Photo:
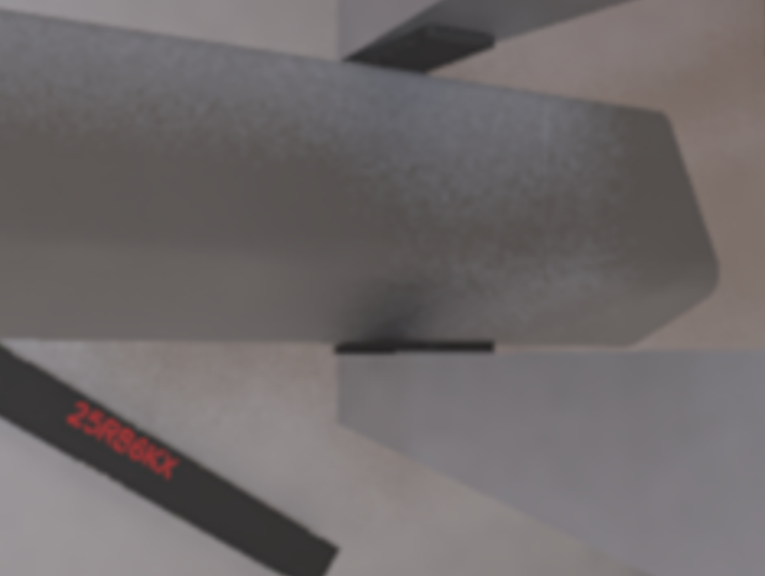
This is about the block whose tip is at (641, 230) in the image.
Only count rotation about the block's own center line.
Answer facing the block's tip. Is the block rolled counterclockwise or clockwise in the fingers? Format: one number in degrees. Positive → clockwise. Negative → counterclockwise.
24
